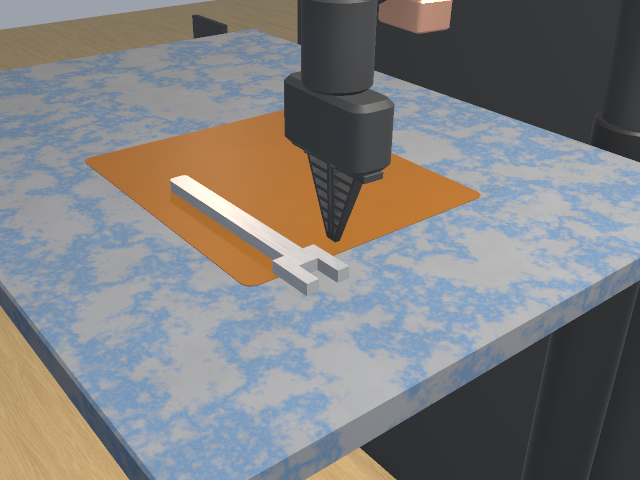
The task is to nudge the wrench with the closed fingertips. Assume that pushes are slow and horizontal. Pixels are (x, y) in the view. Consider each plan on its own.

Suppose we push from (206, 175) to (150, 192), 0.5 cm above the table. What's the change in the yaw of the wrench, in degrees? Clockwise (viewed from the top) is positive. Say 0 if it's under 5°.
-15

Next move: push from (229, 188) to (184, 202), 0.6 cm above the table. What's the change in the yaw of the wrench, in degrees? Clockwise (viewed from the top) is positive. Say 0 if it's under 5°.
-13

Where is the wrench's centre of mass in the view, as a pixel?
(250, 230)
